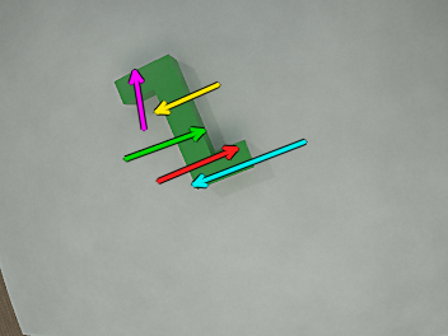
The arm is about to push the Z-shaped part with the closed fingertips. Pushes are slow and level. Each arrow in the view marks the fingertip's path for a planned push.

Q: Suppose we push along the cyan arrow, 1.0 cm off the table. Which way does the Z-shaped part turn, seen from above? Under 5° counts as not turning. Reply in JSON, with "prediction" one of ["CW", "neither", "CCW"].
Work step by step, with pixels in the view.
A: The push goes from (304, 141) to (194, 184).
In the view, it goes mostly left.
The center of mass is at (185, 121).
The push's line passes below the center of mass.
Pushing left, below the center of mass, turns it clockwise.
Answer: {"prediction": "CW"}
